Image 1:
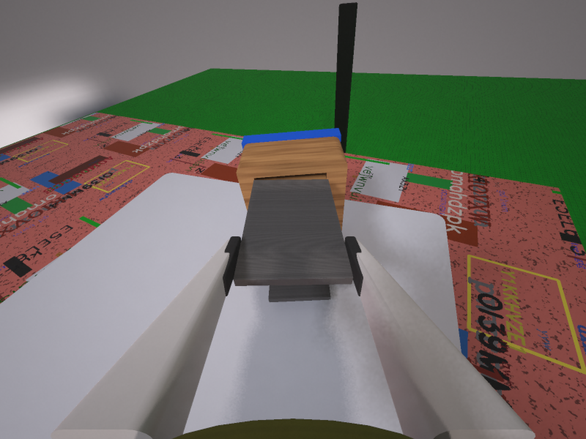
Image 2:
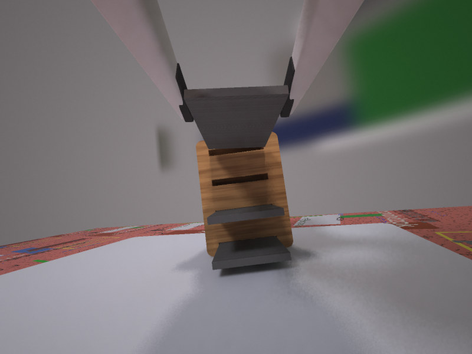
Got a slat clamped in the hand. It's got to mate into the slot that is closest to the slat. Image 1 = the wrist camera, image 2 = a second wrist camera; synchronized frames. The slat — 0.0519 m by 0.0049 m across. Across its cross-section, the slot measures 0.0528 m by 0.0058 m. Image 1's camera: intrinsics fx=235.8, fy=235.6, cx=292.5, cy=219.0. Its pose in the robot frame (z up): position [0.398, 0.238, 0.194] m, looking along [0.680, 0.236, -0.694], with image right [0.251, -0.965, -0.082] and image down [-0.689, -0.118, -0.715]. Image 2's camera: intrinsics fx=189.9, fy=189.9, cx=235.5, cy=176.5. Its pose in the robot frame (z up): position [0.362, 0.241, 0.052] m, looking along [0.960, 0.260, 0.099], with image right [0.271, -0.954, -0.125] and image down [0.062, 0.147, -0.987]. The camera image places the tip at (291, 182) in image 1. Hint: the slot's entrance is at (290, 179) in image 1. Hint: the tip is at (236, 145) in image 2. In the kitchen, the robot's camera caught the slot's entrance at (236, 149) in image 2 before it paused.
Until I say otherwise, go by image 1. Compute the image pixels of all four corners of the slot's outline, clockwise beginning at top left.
(253, 178), (326, 173), (326, 179), (255, 184)
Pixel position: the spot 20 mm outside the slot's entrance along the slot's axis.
(290, 196)
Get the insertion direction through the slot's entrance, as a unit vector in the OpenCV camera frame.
[0.00, -0.70, 0.72]
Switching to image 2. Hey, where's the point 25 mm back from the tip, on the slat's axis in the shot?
(236, 135)
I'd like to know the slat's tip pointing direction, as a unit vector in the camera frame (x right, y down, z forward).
[0.01, 0.16, 0.99]
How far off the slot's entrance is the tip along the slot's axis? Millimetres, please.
7 mm
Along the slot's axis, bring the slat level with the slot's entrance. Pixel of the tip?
(236, 147)
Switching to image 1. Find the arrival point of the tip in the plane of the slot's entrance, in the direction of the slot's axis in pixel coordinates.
(291, 176)
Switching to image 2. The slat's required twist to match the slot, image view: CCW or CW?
CCW
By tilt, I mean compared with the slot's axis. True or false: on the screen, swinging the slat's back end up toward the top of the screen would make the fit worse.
True
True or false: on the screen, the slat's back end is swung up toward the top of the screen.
True
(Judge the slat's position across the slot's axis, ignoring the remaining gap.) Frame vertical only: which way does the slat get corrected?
Toward the bottom
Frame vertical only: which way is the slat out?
Toward the top
